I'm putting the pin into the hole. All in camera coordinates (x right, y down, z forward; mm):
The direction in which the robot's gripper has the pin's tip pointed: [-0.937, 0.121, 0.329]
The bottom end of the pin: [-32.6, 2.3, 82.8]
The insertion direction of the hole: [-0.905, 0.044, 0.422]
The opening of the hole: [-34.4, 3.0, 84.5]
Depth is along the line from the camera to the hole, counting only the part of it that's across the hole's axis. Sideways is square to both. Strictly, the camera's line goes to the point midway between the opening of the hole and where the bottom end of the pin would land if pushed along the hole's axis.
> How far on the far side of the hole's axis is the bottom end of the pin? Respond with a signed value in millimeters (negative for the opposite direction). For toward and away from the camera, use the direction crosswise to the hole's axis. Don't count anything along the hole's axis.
-0.8
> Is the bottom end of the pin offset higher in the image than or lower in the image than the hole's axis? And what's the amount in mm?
0.6 mm higher
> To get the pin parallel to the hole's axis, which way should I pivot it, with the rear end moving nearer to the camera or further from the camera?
Nearer
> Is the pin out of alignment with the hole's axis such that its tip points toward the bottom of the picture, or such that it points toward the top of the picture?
Down
